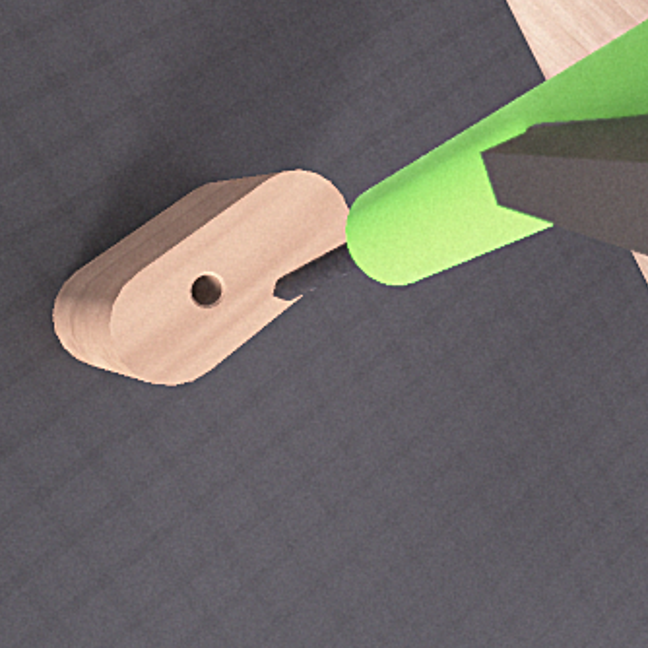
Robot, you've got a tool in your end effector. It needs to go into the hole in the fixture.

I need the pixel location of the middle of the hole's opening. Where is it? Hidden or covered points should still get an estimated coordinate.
(207, 289)
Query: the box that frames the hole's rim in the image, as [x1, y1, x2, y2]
[192, 274, 223, 305]
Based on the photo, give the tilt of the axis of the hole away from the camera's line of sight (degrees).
20
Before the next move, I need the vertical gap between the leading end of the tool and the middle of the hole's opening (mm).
27.1
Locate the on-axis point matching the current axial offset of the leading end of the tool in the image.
(274, 294)
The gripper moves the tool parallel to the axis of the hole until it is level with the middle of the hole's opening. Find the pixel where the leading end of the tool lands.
(207, 289)
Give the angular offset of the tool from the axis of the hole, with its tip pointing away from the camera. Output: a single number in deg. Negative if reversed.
5
